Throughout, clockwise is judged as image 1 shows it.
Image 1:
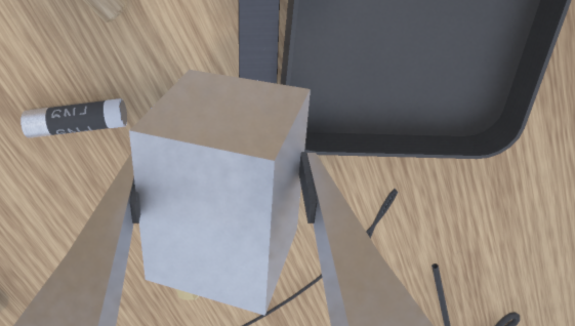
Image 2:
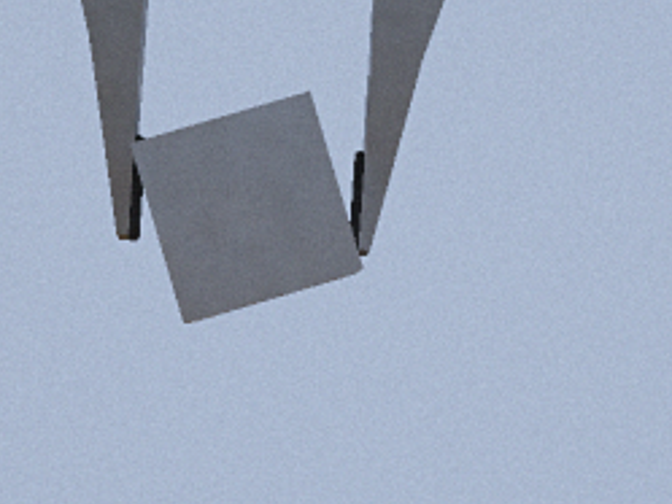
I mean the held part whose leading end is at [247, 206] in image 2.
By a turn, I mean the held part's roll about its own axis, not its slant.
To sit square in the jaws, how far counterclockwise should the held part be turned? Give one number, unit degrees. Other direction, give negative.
+20

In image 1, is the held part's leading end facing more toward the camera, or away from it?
Away
